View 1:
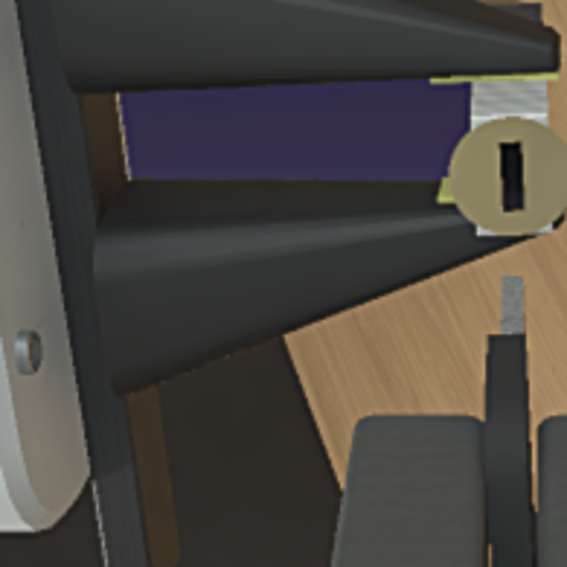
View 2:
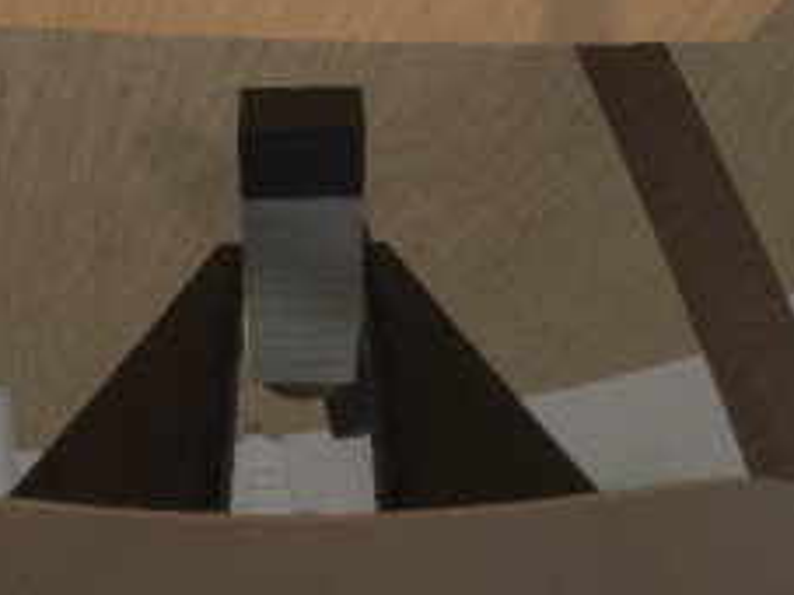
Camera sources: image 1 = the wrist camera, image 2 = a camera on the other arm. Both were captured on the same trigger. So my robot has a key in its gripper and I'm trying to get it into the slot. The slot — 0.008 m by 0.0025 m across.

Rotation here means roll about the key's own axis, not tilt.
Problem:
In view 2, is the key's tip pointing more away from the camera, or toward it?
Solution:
toward
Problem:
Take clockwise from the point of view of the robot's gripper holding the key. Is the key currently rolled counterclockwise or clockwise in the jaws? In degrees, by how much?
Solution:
counterclockwise, 3°
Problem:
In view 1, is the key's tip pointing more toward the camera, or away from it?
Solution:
away
